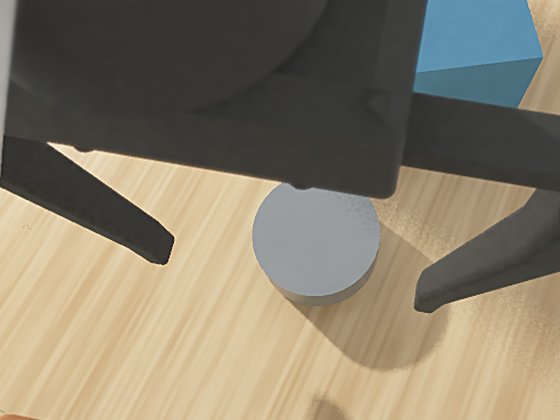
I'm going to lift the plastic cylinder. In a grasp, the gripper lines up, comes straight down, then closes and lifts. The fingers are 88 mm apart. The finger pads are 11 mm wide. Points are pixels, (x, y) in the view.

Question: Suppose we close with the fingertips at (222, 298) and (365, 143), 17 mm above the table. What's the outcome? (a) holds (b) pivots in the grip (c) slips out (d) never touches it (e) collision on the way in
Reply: a
